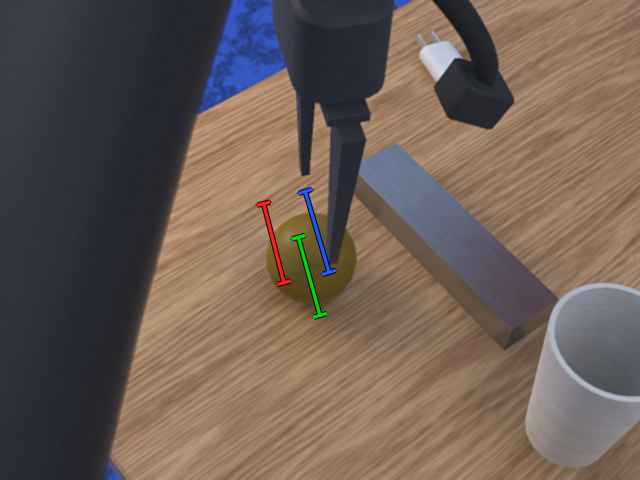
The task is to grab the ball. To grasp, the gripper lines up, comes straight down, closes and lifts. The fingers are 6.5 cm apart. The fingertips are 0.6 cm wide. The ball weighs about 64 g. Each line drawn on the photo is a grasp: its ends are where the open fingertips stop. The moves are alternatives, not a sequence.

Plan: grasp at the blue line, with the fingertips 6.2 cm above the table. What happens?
The fingers miss it, and close on air.

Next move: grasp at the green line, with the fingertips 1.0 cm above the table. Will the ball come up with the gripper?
Yes
